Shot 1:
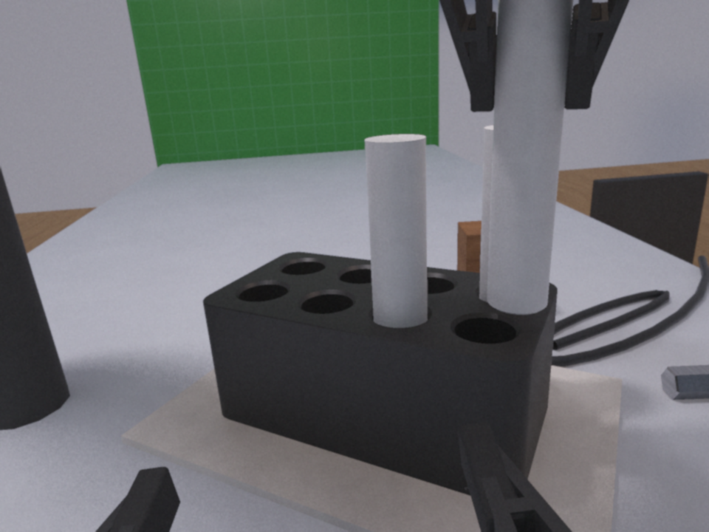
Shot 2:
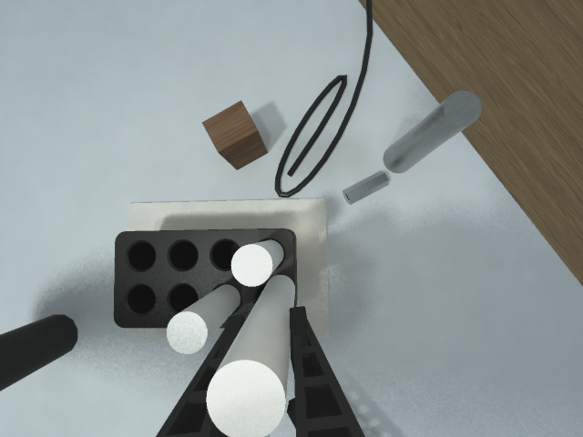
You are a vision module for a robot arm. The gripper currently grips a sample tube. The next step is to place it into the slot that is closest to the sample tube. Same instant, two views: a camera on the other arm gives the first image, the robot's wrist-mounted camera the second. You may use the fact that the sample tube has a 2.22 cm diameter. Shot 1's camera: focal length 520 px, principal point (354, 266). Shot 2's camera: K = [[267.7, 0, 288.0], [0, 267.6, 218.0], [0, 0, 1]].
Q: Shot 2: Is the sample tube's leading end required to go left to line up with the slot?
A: Yes
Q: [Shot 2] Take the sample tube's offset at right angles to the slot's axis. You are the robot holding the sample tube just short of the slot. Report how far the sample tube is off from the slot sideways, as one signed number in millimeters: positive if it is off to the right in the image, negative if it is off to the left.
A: +9.3 mm
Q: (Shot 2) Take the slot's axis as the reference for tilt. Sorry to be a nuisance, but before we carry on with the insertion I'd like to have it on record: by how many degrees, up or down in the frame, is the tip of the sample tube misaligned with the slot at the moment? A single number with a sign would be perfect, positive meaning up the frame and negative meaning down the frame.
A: +2°
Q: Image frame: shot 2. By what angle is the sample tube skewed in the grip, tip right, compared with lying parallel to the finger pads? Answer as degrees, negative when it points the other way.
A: 0
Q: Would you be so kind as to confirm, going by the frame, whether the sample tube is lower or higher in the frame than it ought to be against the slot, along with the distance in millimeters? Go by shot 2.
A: Higher, 9.6 mm
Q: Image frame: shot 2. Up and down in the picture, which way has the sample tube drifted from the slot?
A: Up
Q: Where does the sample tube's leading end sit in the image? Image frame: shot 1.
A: (516, 302)
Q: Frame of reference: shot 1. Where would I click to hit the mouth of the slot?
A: (485, 327)
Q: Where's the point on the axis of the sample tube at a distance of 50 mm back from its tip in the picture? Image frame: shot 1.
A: (524, 173)
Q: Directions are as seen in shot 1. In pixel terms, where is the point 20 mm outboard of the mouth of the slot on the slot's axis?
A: (486, 278)
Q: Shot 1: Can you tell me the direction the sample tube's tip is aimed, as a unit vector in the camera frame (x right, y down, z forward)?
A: [0.06, 0.93, 0.37]
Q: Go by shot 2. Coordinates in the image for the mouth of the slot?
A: (269, 299)
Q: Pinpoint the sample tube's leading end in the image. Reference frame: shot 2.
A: (280, 289)
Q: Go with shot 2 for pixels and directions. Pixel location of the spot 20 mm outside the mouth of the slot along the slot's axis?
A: (266, 306)
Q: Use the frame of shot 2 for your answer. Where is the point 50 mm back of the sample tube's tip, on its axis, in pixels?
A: (274, 310)
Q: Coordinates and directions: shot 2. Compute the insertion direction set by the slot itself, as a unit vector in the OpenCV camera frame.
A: [0.06, 0.05, 1.00]
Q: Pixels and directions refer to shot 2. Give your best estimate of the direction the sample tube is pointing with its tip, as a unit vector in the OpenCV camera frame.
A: [0.05, 0.02, 1.00]
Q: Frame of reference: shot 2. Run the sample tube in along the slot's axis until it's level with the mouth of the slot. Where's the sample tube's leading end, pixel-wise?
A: (281, 287)
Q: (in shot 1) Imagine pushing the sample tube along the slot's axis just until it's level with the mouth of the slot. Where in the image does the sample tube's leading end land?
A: (515, 320)
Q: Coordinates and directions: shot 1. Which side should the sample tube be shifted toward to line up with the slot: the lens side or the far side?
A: the lens side
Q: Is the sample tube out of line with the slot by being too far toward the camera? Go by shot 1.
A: No
